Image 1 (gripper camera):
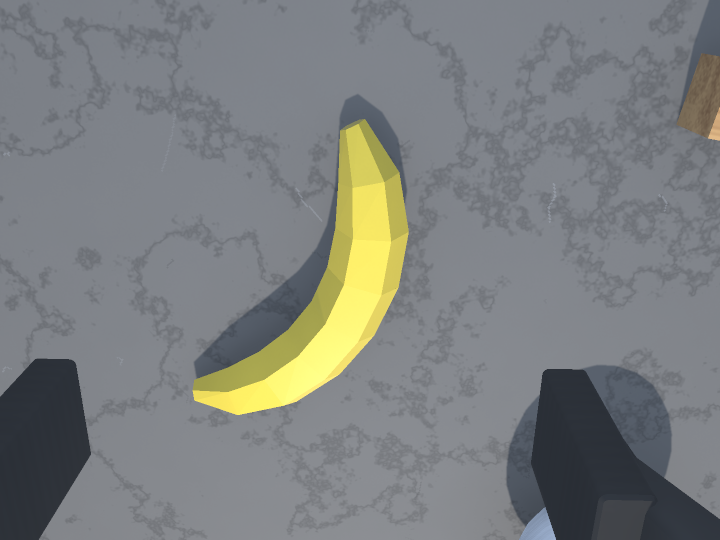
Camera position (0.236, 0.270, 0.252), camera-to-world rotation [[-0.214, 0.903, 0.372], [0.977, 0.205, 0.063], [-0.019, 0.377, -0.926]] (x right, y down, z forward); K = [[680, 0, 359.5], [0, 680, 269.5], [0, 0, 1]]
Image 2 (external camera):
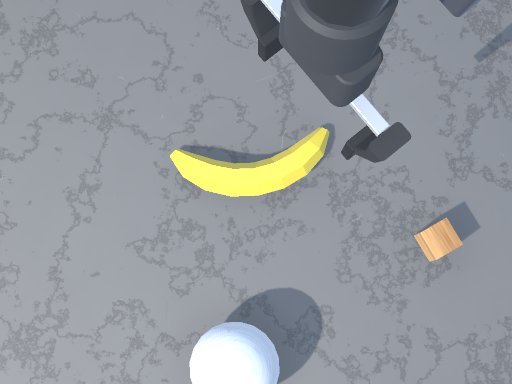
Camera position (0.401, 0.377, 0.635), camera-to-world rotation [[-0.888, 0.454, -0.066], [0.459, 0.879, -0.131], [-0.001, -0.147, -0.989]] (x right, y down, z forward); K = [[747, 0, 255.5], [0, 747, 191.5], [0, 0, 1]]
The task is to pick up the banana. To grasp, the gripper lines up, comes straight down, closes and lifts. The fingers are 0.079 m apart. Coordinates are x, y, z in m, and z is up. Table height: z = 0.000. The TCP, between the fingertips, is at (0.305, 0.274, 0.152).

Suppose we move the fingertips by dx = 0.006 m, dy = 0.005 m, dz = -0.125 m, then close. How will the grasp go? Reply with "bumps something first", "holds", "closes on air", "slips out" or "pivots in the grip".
closes on air

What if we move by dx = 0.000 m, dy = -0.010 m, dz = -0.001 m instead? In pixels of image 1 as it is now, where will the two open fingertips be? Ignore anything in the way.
(31, 395) and (481, 404)

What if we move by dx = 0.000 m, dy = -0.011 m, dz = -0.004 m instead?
(33, 385) and (473, 394)

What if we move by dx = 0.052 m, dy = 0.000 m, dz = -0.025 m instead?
(111, 531) and (444, 539)

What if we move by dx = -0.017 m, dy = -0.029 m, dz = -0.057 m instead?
(61, 193) and (388, 199)

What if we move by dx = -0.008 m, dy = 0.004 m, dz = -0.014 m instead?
(138, 340) and (554, 348)

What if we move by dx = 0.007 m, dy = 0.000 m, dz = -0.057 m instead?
(170, 304) and (478, 310)
